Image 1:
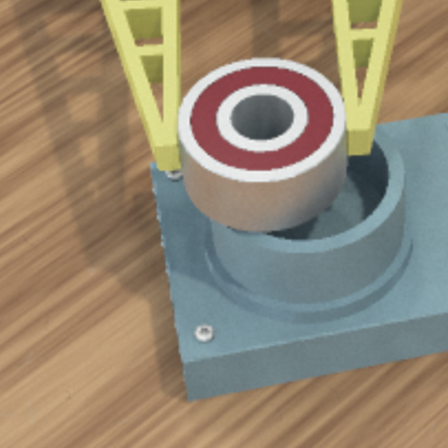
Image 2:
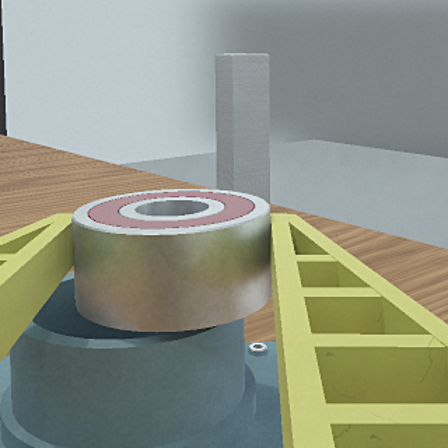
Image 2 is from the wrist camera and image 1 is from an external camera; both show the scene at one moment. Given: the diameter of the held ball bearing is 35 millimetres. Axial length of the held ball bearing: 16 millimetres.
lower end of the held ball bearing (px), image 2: x=175, y=293
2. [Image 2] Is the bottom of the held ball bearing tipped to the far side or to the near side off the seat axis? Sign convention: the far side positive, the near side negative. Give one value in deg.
-1
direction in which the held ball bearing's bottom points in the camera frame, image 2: [0.02, 1.00, 0.09]
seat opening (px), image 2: x=129, y=299
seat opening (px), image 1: x=306, y=175
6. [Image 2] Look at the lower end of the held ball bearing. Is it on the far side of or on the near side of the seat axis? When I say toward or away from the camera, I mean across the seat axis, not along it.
near side
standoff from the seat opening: 0.16 cm
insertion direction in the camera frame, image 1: [-0.01, 0.74, 0.68]
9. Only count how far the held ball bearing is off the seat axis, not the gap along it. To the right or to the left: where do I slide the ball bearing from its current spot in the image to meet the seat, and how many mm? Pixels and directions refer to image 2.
To the left, 8.3 mm
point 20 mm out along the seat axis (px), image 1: x=302, y=110
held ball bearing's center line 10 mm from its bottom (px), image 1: x=263, y=135
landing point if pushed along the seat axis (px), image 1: x=265, y=173
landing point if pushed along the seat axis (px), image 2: x=175, y=302
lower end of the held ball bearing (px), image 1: x=265, y=167
